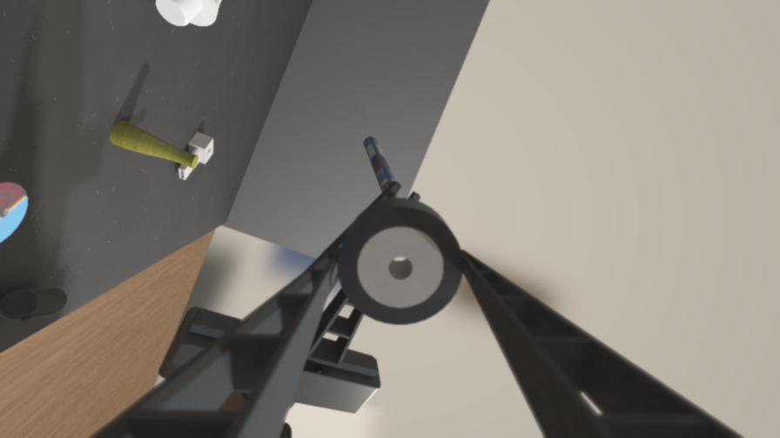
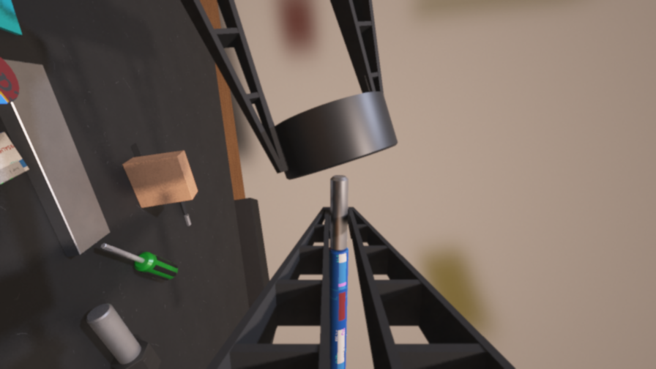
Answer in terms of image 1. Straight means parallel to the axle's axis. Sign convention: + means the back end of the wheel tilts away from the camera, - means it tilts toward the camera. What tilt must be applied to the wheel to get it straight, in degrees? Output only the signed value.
+20
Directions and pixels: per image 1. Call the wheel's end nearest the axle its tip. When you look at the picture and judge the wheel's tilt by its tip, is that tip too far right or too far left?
The tip is too far right.
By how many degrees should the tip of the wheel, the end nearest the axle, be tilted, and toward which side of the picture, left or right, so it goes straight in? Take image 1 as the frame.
4° to the left
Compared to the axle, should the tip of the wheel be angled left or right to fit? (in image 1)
Left.
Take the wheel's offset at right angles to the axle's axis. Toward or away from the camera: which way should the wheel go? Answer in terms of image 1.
Toward the camera
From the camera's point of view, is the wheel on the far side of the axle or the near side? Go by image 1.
The far side
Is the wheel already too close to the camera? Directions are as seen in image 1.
No
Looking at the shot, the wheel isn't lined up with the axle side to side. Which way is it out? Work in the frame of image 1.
Left
